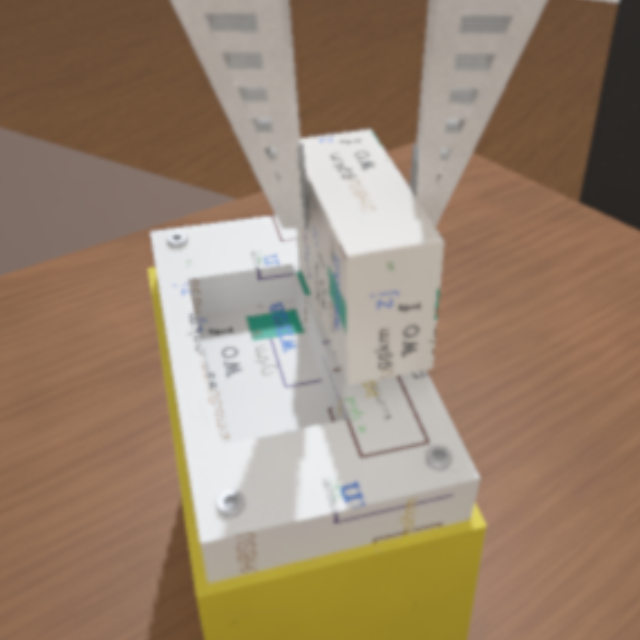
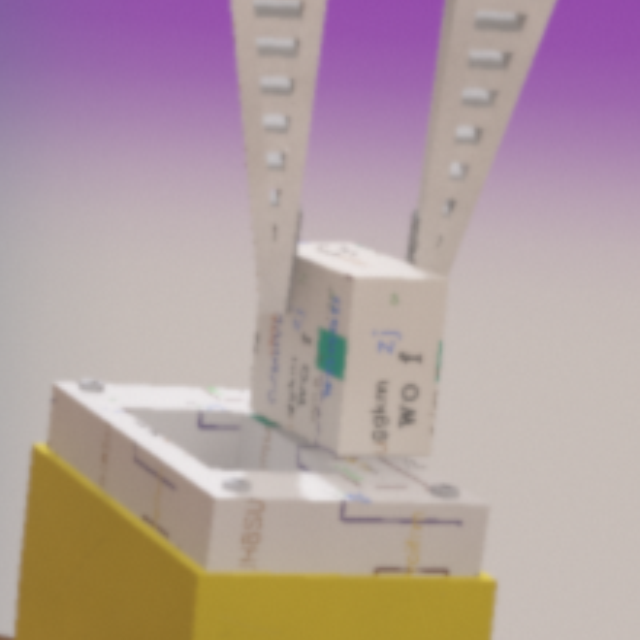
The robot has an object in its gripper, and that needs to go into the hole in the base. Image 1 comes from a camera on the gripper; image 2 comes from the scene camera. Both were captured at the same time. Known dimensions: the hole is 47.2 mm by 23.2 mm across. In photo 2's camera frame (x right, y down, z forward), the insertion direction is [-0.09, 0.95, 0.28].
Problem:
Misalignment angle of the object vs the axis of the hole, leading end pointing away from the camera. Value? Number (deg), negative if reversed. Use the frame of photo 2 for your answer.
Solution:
-1
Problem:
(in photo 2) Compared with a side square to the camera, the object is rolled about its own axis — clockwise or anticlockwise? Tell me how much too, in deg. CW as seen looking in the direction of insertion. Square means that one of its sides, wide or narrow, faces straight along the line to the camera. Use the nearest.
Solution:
Anticlockwise, 24 deg
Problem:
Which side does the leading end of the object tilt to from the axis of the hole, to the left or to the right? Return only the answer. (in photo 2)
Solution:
Right
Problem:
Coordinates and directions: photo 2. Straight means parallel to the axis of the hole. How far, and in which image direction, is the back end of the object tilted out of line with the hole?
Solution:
2° to the left
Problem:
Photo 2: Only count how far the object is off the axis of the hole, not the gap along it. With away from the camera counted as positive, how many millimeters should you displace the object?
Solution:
-11 mm
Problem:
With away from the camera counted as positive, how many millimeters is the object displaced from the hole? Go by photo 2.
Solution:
11 mm
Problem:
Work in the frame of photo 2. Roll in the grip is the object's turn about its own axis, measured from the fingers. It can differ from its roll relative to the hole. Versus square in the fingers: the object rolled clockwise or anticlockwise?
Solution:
Anticlockwise
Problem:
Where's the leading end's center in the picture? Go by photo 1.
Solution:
(359,310)
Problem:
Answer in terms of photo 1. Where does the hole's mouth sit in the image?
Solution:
(261,342)
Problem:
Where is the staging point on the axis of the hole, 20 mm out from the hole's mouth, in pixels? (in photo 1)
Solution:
(256,261)
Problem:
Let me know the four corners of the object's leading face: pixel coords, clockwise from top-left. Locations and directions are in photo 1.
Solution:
(297,261), (369,249), (432,369), (347,387)
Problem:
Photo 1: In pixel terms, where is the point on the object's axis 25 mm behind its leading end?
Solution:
(360,207)
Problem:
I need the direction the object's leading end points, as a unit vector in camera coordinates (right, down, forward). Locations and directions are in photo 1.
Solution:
[-0.01, 0.76, 0.65]
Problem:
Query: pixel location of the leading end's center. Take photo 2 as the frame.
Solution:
(336,432)
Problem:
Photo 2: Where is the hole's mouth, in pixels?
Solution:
(227,439)
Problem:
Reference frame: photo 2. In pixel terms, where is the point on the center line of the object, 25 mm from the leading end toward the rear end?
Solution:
(350,287)
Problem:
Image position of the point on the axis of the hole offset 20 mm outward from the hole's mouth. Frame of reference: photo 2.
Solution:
(241,322)
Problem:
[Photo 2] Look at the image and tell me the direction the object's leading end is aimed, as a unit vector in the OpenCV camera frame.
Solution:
[-0.06, 0.96, 0.27]
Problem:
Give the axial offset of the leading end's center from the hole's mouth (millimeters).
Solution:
1 mm
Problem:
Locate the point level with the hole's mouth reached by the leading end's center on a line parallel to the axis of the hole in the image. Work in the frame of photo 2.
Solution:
(335,439)
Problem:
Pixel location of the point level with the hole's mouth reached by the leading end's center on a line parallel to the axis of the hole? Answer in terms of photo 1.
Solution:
(359,315)
